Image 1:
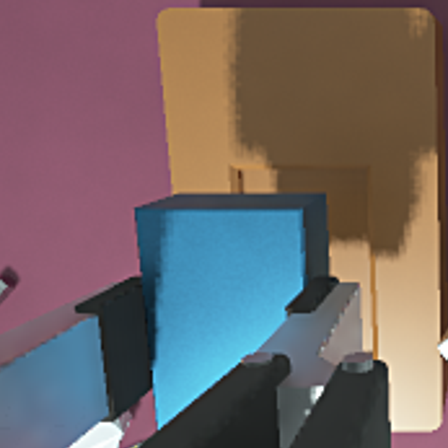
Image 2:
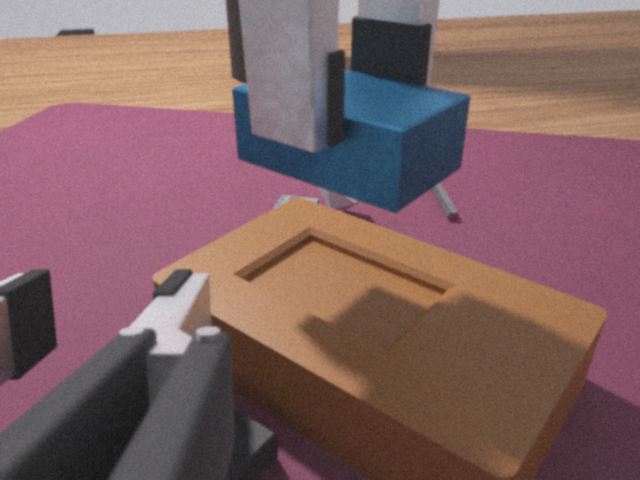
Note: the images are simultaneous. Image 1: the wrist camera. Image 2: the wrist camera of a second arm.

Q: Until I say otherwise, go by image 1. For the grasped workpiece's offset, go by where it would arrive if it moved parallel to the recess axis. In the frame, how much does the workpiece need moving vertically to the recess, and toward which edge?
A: 0.8 mm, toward the bottom edge
